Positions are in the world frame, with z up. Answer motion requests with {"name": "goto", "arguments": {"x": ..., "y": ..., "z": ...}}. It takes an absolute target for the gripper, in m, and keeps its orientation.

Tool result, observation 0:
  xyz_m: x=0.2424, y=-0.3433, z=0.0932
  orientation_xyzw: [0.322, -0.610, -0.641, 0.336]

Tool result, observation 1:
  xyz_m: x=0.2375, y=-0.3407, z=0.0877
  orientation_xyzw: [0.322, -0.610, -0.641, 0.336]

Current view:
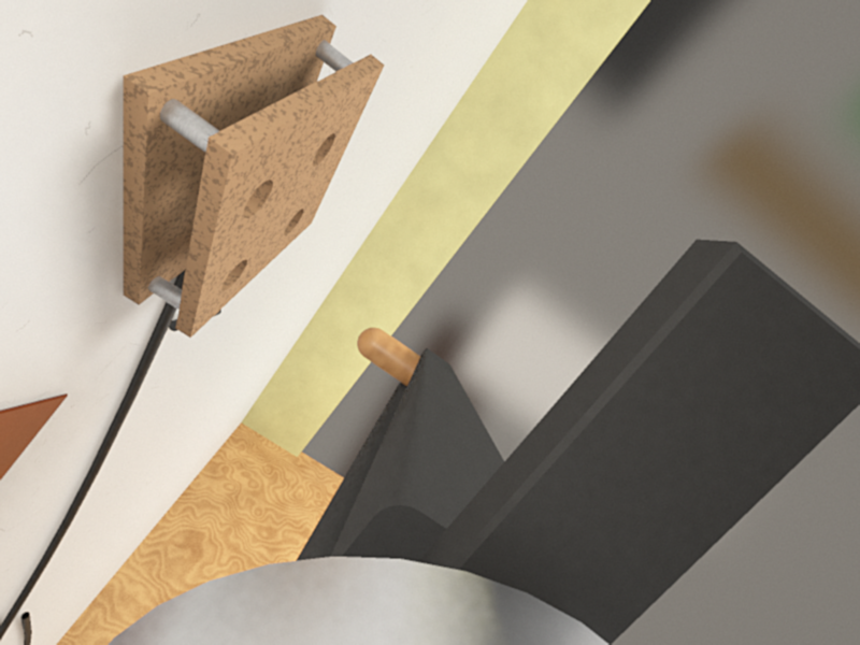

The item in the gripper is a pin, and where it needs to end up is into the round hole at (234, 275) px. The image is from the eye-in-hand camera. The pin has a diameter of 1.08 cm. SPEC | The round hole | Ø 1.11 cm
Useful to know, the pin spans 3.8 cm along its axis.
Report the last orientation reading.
[0.322, -0.610, -0.641, 0.336]
